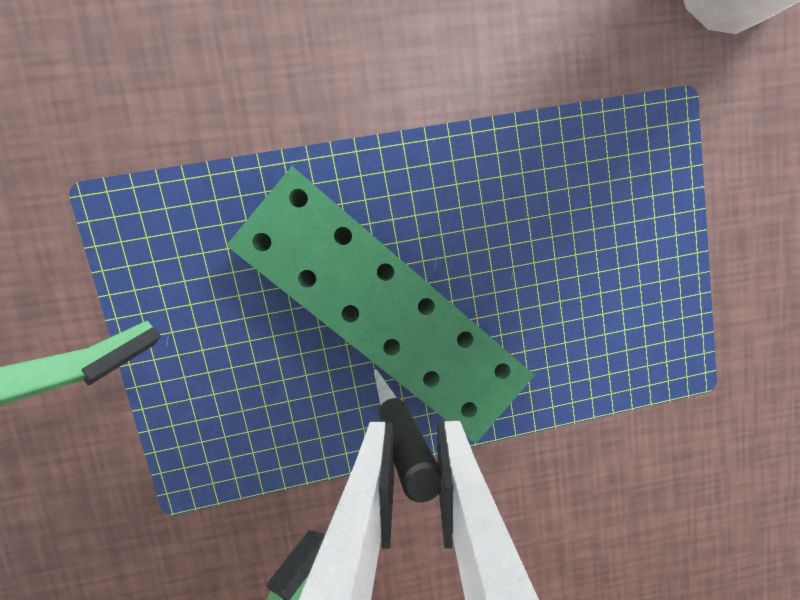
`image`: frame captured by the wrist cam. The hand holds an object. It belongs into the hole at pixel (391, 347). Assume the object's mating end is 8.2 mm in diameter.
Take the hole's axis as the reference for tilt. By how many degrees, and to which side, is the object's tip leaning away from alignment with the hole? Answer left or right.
4 degrees, left
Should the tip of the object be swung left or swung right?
It should be swung right.
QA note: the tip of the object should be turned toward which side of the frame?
Right
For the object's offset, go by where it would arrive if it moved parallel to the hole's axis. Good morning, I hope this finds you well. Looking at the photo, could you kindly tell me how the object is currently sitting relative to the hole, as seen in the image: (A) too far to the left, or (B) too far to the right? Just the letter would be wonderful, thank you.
A
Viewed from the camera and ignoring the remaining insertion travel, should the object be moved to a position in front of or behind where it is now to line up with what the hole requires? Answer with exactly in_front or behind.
in_front
